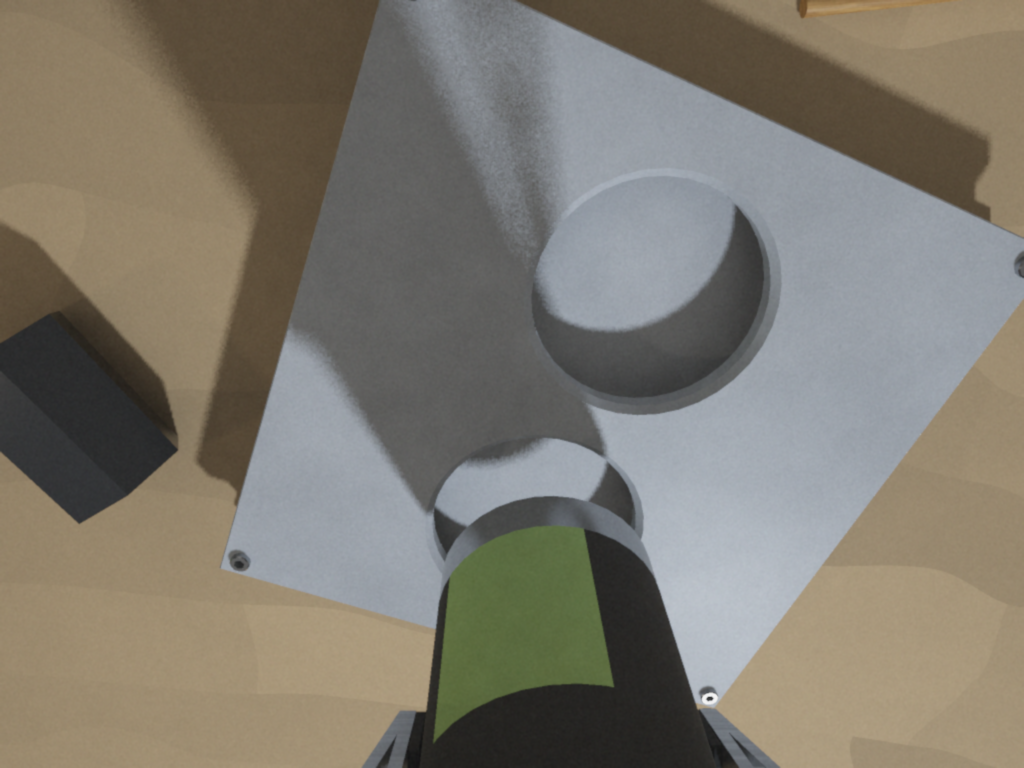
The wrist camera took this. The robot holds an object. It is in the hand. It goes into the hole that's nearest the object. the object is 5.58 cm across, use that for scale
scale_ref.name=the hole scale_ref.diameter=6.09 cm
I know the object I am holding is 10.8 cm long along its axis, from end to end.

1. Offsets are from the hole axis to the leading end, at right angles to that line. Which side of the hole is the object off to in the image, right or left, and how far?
Right, 2.0 mm

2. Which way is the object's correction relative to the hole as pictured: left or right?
Left
